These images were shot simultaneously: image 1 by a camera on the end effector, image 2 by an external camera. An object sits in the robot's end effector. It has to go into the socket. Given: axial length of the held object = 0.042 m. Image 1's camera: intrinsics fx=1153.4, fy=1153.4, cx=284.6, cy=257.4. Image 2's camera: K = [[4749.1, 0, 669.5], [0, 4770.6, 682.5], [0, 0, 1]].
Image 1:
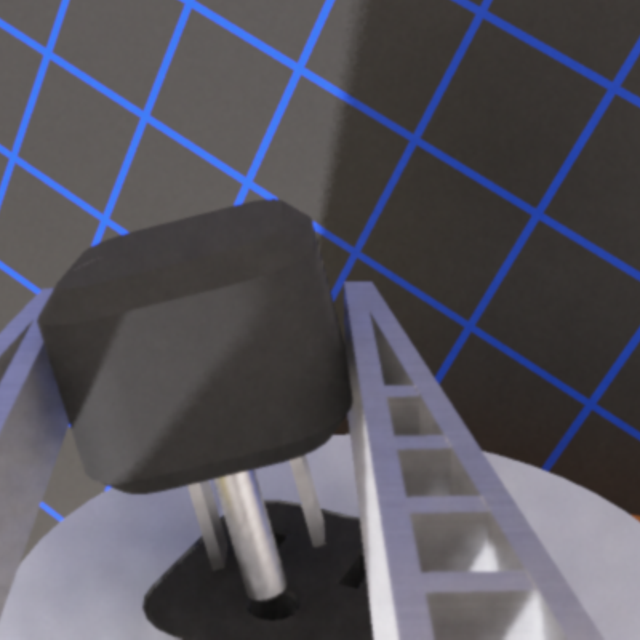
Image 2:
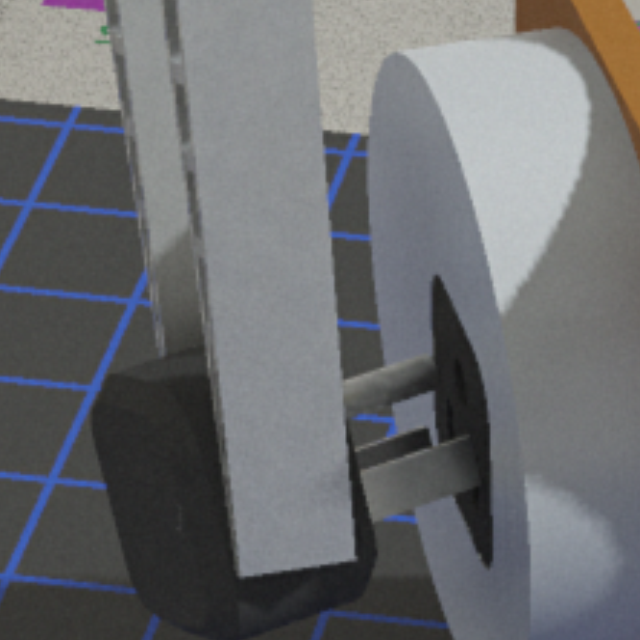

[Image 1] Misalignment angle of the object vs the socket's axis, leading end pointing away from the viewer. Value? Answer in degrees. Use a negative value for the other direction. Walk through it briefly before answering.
If it were straight, the object would be seen about 57° from end-on
It's seen about 64° from end-on
Its tail end leans 64 - 57 = 7° away from the viewer, so its leading end points toward the viewer
Answer: -7
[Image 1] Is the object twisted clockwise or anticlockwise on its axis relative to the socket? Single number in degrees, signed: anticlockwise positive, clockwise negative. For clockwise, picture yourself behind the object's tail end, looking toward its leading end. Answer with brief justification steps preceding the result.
Across its leading end, its midline runs from (212, 581) to (326, 554)
Matched to the socket, that would run from (220, 567) to (321, 568)
So it's rolled about 26° anticlockwise
Answer: 26
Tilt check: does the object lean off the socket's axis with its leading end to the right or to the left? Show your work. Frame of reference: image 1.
Leading end at (269, 568)
30 mm back along its center line: (203, 336)
If it were straight, that would be at (265, 337)
The difference has a component of 63.6 px to the left
At about 8.79 px/mm, that's 63.6 / 8.79 = 7.2 mm
Its tail end leans asin(7.2 / 30) = 14° that way, so its leading end points to the right
Answer: Right
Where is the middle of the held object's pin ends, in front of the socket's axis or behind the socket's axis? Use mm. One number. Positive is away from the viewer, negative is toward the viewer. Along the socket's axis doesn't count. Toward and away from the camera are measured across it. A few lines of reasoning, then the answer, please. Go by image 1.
Image 1: leading end at (269, 568), socket at (294, 577)
Image 2: leading end at (444, 415), socket at (461, 422)
Let g be the gap along the axis, d the offset away from image 1's camera, and s the offset to the right in image 1
s ≈ -3.0 mm
In image 1 it looks 1.2 mm out along the axis: 0.83 g + 0.56 d + 0.01 s = 1.2
In image 2 it looks -1.2 mm across the axis (down is positive): 0.98 d - 0.18 s = -1.2
Solving: g = 2.7 mm, d = -1.8 mm
Answer: -1.8
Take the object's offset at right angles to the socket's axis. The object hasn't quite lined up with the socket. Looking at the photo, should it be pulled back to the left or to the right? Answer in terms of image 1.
It should be pulled back to the right.
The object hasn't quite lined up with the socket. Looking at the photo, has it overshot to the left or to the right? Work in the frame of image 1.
It has overshot to the left.
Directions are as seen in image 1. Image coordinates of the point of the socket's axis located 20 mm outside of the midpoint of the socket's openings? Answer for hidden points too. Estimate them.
(293, 430)
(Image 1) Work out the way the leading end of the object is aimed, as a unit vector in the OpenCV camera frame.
[0.25, 0.95, 0.21]
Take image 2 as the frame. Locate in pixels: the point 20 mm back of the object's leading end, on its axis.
(304, 462)
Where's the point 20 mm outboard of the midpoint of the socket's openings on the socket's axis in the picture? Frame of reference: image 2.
(307, 448)
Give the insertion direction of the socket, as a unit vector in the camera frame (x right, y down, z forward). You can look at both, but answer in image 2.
[0.96, -0.18, 0.22]
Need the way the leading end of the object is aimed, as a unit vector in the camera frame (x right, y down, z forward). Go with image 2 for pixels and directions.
[0.85, -0.32, 0.42]
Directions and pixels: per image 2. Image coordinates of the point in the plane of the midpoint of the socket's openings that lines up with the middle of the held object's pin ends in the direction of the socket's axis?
(464, 411)
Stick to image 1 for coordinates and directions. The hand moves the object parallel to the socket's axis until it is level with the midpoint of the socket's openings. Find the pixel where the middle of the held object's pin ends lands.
(269, 586)
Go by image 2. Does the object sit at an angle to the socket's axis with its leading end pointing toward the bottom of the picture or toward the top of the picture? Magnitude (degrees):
8 degrees up
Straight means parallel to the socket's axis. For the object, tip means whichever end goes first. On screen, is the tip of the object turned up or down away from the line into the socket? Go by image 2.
up
